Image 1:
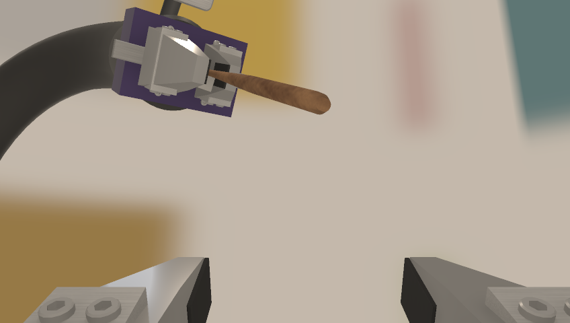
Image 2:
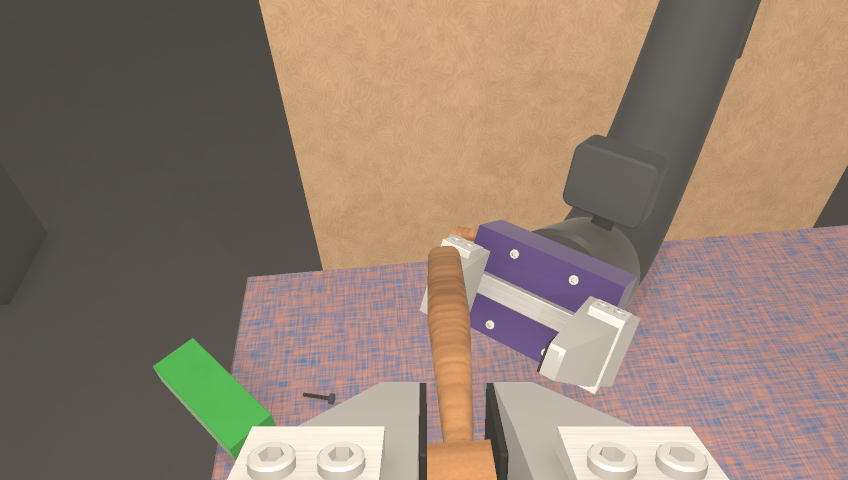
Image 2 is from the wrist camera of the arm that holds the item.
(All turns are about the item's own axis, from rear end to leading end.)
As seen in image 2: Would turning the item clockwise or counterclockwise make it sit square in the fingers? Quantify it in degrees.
5° clockwise
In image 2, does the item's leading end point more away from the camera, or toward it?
away
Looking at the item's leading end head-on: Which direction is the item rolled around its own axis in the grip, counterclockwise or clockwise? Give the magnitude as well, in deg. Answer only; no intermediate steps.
5° clockwise
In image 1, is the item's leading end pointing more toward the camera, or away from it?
toward
